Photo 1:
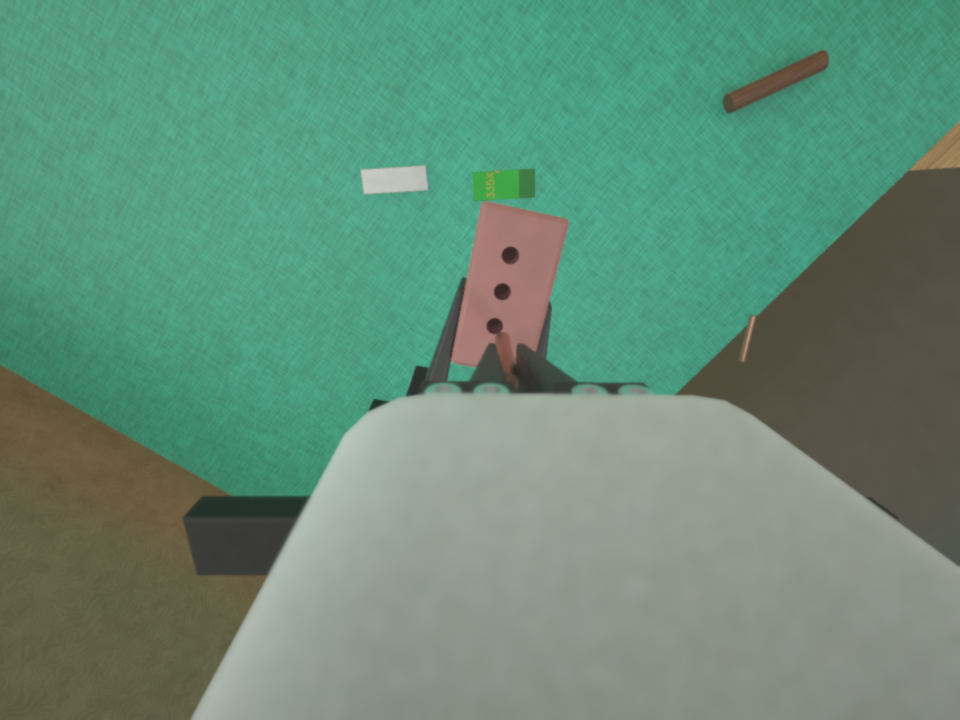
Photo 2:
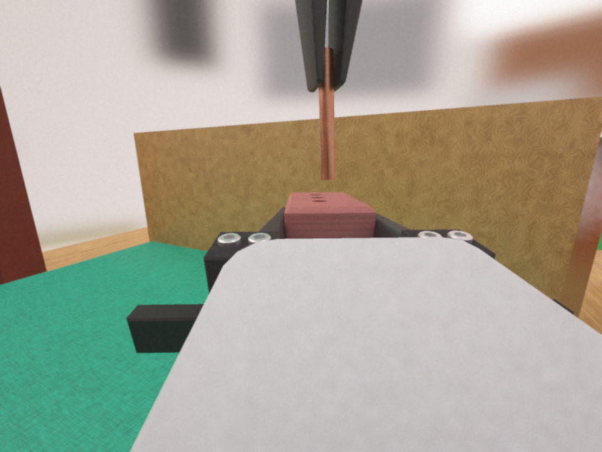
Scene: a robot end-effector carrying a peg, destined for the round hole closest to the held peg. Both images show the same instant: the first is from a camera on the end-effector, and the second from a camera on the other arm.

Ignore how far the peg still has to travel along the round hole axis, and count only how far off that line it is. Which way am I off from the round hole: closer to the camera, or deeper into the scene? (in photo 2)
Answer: Closer to the camera.
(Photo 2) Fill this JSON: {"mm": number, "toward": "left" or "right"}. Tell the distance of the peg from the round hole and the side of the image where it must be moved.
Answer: {"mm": 3.6, "toward": "left"}
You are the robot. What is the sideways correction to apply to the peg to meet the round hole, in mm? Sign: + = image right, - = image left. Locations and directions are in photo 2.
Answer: -3.6 mm
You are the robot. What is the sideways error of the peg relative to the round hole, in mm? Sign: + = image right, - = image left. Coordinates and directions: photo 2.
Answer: +3.6 mm
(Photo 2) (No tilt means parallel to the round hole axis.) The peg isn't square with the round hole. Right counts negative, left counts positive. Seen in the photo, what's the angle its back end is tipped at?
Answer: 2°
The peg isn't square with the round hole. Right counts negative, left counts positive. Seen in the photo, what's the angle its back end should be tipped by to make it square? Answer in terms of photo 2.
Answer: -2°
